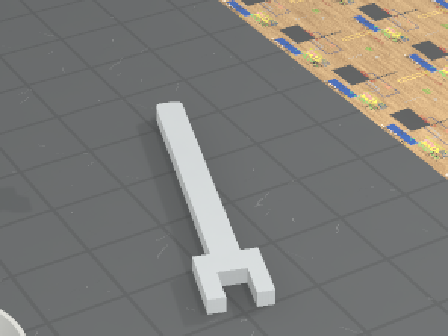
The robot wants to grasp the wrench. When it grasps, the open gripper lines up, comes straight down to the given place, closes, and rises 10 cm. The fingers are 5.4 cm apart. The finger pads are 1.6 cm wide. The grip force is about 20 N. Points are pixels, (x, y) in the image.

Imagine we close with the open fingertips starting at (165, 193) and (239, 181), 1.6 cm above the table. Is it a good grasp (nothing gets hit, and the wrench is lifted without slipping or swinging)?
No.
